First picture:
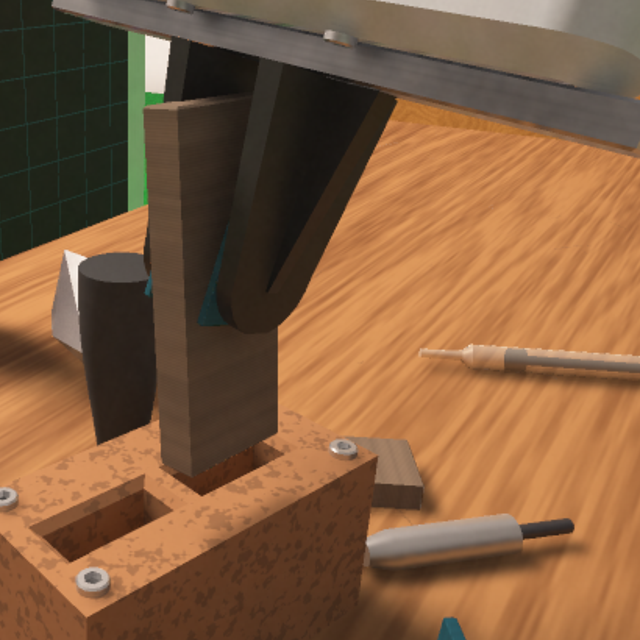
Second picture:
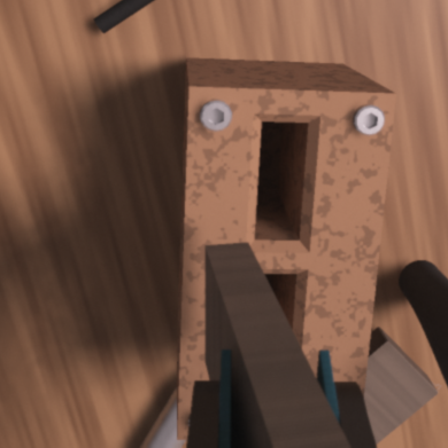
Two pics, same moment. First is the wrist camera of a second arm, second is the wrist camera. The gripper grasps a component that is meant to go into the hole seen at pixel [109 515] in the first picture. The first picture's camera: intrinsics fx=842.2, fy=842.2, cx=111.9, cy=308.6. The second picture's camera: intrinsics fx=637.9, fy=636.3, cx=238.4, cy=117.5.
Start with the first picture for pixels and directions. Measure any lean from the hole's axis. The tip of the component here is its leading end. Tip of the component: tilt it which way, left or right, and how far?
4° to the left
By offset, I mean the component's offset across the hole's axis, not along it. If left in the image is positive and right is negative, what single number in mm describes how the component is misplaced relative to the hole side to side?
-22.0 mm
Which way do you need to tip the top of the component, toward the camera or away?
toward
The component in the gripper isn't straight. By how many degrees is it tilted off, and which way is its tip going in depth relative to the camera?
5°, tip toward the camera
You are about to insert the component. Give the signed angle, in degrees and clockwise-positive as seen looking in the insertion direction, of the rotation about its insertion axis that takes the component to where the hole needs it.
+2°
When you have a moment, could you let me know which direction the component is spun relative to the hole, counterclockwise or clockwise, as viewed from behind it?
Counterclockwise
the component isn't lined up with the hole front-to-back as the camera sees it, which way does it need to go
forward, toward the camera
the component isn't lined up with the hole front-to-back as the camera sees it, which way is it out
back, away from the camera
